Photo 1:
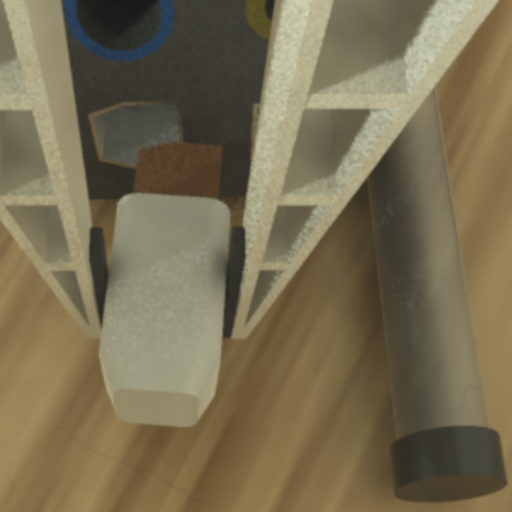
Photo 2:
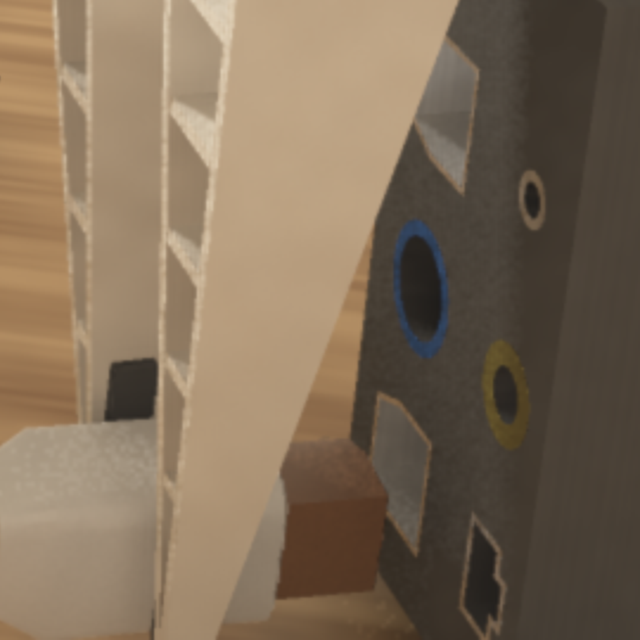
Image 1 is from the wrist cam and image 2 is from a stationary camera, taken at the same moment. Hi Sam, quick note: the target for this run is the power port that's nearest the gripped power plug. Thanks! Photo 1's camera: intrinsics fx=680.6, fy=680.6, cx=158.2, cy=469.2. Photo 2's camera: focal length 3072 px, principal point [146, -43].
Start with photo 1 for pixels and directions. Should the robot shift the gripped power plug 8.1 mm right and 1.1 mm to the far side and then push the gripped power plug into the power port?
Not yet. That move goes the wrong way. Swing the gripped power plug's back end 3° right, pivoting on its tip. Roll it 5° counterclockwise, as seen from its back end. Shift the gripped power plug 8.1 mm left and 1.1 mm to the far side. Then slide it straight in.
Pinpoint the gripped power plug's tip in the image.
[179, 170]
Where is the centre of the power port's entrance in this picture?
[138, 136]
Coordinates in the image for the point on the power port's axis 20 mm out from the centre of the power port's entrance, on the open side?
[132, 226]
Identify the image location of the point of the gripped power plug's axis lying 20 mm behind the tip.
[170, 264]
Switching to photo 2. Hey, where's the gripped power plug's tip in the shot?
[363, 506]
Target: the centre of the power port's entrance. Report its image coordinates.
[398, 465]
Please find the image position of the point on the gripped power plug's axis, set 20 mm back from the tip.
[206, 519]
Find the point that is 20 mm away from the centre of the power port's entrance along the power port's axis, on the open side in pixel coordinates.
[248, 481]
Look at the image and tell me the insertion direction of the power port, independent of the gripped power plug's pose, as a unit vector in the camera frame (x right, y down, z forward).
[0.95, -0.05, 0.31]
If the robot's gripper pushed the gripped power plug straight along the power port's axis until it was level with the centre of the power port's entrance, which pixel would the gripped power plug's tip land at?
[423, 499]
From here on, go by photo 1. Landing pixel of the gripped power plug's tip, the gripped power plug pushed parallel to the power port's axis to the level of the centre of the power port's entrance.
[180, 135]
